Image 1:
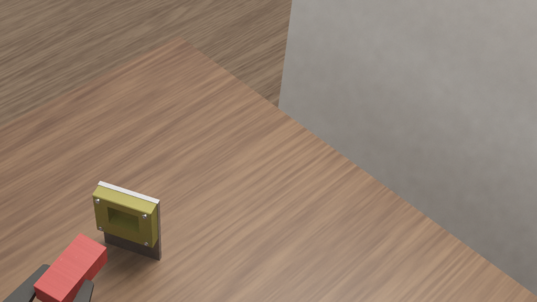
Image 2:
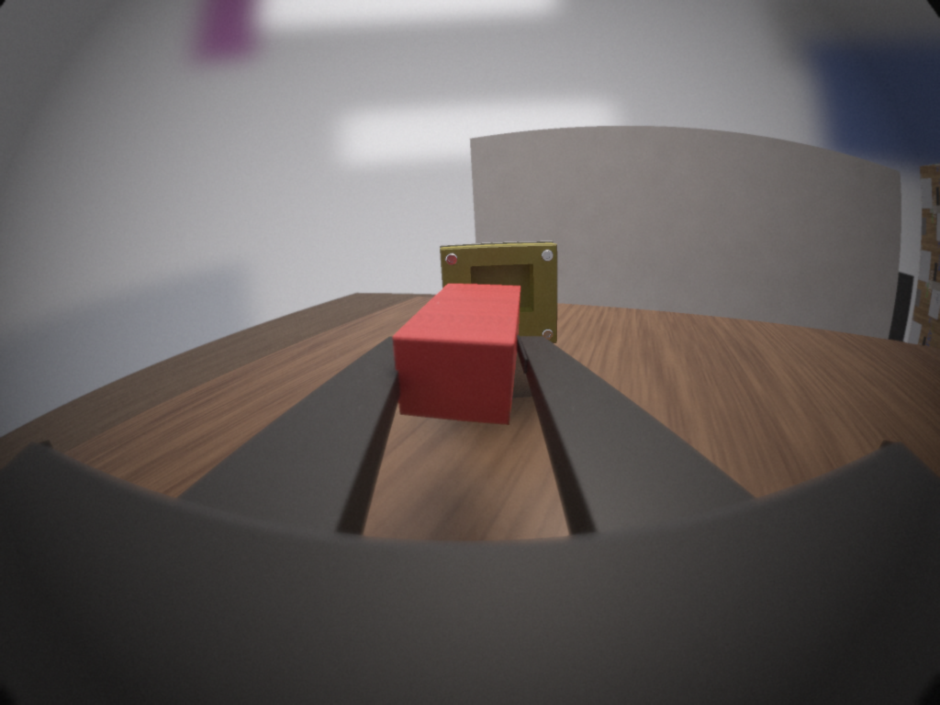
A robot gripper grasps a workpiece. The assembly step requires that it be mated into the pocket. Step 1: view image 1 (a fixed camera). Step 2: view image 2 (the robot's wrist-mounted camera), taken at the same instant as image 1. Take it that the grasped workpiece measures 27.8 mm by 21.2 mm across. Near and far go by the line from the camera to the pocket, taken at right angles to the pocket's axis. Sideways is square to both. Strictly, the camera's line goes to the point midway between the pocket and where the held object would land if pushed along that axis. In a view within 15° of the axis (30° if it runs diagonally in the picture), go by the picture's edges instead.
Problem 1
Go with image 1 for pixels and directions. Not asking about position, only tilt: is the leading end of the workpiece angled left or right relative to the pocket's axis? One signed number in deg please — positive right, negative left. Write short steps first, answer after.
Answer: Leading end at (94, 246)
50 mm back along its center line: (57, 289)
If it were straight, that would be at (65, 292)
The difference has a component of 8.5 px left
At about 1.22 px/mm, that's 8.5 / 1.22 = 7.0 mm
Its tail end leans asin(7.0 / 50) = 8° that way, so its leading end points right
=> 8
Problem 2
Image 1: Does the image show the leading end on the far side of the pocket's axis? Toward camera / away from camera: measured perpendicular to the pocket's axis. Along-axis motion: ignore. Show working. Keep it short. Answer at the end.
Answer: Leading end at (94, 246), pocket at (123, 219)
Gap along the axis ≈ 34.8 mm
Pushed straight in, it lands at (112, 217)
Its miss has a component of 3.6 px away from the camera
Scale that way ≈ 0.6 px/mm
Offset = 3.6 / 0.6 = 6.0 mm
=> yes
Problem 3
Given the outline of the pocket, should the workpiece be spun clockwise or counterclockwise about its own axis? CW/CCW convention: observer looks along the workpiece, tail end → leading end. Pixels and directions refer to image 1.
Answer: counterclockwise
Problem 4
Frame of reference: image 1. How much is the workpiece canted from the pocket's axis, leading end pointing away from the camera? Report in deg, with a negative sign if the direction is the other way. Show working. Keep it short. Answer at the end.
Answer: Leading end at (94, 246)
50 mm back along its center line: (57, 289)
If it were straight, that would be at (65, 292)
The difference has a component of 2.7 px away from the camera
At about 0.54 px/mm, that's 2.7 / 0.54 = 5.0 mm
Its tail end leans asin(5.0 / 50) = 6° that way, so its leading end points towards the camera
=> -6
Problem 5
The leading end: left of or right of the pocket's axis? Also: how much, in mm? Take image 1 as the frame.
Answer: 9.4 mm left
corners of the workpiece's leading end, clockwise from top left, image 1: (80, 233), (106, 247), (107, 259), (82, 245)
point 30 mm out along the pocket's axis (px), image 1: (108, 244)
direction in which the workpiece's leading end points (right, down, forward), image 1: [0.47, -0.64, 0.61]
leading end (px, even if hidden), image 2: (483, 310)
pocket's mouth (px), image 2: (502, 289)
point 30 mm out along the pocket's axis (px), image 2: (510, 302)
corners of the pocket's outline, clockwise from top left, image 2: (470, 266), (533, 263), (533, 311), (472, 314)
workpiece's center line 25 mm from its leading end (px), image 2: (474, 331)
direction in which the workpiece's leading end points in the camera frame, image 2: [0.17, -0.36, 0.92]
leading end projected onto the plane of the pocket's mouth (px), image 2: (480, 294)
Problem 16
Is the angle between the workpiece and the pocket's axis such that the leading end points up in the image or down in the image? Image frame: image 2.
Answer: up
